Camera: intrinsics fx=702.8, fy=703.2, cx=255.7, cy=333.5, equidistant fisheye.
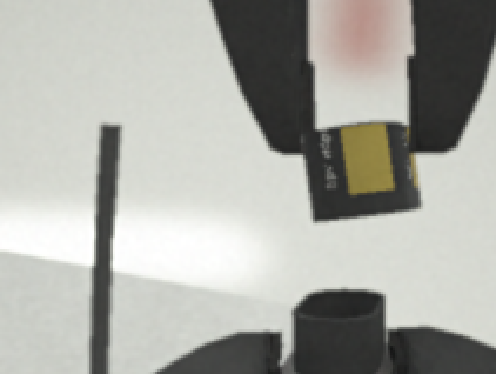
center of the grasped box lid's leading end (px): (370, 215)
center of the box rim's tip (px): (340, 303)
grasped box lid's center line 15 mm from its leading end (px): (361, 150)
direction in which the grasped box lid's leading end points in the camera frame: [0.14, 0.98, 0.16]
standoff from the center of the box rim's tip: 17.2 mm
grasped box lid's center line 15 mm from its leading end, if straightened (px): (368, 149)
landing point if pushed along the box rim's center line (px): (370, 289)

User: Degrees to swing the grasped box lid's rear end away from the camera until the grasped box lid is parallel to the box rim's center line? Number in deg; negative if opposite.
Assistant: -5.0

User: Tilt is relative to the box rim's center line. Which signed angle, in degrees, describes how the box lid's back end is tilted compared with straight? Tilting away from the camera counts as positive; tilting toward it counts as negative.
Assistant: +5.0°

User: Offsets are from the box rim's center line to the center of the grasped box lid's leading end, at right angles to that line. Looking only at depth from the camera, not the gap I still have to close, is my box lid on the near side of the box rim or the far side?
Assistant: It's on the far side.

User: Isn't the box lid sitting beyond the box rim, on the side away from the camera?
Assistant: Yes

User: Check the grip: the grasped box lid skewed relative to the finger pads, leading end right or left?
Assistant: right

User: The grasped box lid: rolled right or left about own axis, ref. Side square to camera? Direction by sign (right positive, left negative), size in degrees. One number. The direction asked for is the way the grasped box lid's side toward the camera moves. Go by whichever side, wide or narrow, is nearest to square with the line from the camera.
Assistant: -14.1

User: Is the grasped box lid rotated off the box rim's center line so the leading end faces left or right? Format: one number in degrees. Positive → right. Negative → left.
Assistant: 6.8

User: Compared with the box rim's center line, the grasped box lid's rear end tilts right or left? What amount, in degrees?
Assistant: left, 6.8°

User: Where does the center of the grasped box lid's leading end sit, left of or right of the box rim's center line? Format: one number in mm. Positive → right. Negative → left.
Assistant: 6.6

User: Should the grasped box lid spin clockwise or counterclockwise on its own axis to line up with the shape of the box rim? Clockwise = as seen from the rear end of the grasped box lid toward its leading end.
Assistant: counterclockwise
